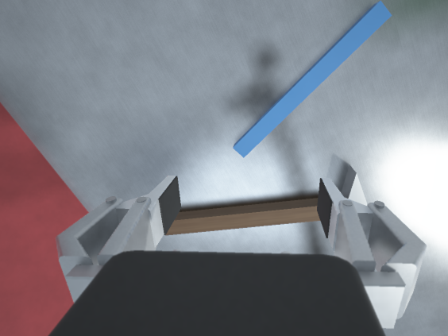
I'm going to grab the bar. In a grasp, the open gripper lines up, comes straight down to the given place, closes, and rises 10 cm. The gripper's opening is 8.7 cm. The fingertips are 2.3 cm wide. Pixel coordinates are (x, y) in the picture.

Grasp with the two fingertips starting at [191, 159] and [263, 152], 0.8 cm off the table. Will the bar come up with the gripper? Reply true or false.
false
